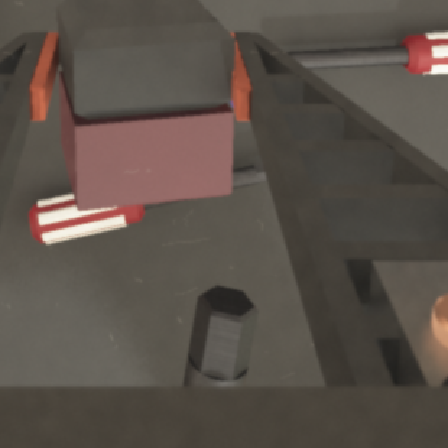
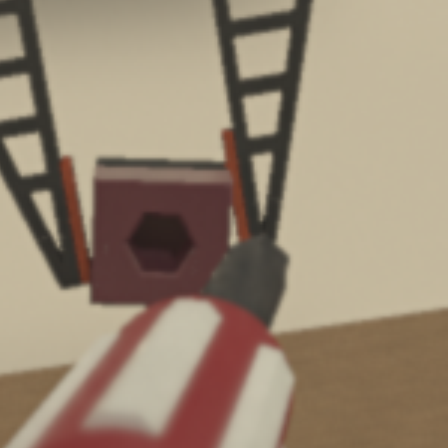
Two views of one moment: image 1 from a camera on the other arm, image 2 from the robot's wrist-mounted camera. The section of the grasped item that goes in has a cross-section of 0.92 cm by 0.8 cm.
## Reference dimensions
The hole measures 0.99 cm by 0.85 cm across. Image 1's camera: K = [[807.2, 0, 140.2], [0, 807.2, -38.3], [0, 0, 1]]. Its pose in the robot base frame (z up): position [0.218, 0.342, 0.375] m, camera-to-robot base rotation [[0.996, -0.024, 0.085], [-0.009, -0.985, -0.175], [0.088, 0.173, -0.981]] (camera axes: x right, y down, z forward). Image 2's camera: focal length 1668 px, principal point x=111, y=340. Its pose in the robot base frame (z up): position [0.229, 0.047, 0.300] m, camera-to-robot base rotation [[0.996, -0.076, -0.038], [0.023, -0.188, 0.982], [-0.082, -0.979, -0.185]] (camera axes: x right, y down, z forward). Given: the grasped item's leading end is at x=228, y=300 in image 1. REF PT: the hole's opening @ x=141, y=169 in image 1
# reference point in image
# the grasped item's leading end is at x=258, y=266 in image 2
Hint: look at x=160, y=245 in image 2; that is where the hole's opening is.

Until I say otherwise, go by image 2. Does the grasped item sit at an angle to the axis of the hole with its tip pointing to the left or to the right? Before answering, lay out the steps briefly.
Tip at x=258, y=266
50 mm back along its center line: x=218, y=346
If it were straight, that would be at x=290, y=365
The difference has a component of 72.0 px to the left
At about 9.42 px/mm, that's 72.0 / 9.42 = 7.6 mm
Its rear end leans asin(7.6 / 50) = 9° that way, so its tip points to the right
So: Right

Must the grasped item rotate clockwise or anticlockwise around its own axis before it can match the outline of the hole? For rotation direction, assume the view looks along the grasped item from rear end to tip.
Clockwise

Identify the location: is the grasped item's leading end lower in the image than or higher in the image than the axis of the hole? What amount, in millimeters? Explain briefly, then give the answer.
Tip at x=258, y=266, hole at x=160, y=245
Gap along the axis ≈ 21.9 mm
Pushed straight in, it lands at x=248, y=234
Its miss has a component of 10.6 px toward the top of the picture
Scale that way ≈ 6.63 px/mm
Offset = 10.6 / 6.63 = 1.6 mm
So: 1.6 mm higher

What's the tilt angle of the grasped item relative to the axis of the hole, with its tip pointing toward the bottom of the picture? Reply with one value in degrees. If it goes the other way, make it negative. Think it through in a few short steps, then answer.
Tip at x=258, y=266
50 mm back along its center line: x=218, y=346
If it were straight, that would be at x=290, y=365
The difference has a component of 17.0 px toward the top of the picture
At about 9.08 px/mm, that's 17.0 / 9.08 = 1.9 mm
Its rear end leans asin(1.9 / 50) = 2° that way, so its tip points toward the bottom of the picture
So: +2

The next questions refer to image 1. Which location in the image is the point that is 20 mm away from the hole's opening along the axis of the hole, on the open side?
x=141, y=292

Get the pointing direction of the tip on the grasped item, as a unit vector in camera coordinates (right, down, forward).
[0.14, -0.97, -0.18]

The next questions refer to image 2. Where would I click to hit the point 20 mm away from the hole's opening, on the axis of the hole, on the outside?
x=162, y=274

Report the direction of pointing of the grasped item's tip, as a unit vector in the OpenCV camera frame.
[0.17, -0.21, 0.96]

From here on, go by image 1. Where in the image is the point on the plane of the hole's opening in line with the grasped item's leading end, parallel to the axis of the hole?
x=232, y=167

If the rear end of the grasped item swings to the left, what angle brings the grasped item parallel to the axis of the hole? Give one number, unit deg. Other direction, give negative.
-8

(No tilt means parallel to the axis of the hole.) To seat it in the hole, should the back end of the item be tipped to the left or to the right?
right
